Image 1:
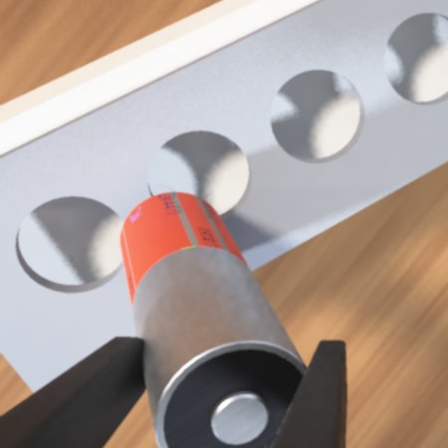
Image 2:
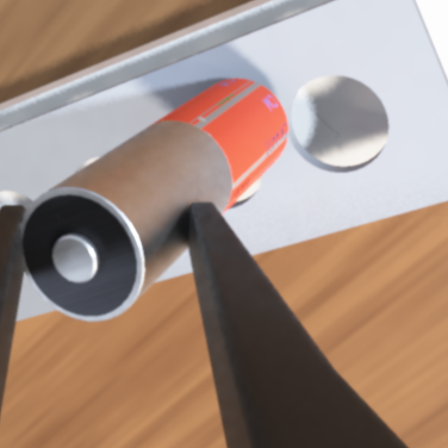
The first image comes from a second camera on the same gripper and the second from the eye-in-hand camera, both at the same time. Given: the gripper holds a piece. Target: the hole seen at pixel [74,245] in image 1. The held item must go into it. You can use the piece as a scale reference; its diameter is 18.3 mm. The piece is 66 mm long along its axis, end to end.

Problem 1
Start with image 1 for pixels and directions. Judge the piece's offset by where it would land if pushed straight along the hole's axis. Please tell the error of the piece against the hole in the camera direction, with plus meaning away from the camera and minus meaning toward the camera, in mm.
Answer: -2.7 mm
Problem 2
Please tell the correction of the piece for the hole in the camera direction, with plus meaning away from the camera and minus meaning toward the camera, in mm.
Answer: +2.7 mm
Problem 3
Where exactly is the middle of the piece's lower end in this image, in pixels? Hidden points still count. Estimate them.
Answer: (173, 238)
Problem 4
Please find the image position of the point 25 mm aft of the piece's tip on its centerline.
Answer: (191, 288)
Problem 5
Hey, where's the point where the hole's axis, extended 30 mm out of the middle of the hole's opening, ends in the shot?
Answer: (61, 310)
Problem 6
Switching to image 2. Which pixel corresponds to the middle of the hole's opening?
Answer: (336, 124)
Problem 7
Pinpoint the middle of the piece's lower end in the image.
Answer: (241, 125)
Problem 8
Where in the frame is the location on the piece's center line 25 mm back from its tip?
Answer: (192, 164)
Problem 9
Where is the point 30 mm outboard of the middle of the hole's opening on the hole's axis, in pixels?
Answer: (304, 175)
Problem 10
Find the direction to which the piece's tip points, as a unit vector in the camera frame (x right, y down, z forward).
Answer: [0.43, -0.21, 0.87]
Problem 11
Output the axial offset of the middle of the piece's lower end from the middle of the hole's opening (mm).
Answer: 4.3
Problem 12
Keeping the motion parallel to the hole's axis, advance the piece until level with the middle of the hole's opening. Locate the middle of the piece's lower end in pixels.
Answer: (247, 119)
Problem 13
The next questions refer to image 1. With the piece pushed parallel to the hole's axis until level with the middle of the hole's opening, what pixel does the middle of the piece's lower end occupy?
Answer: (172, 231)
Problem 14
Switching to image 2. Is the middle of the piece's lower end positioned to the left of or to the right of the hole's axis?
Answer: Left
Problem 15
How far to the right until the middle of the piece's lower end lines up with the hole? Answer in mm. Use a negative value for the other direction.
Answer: 16.9
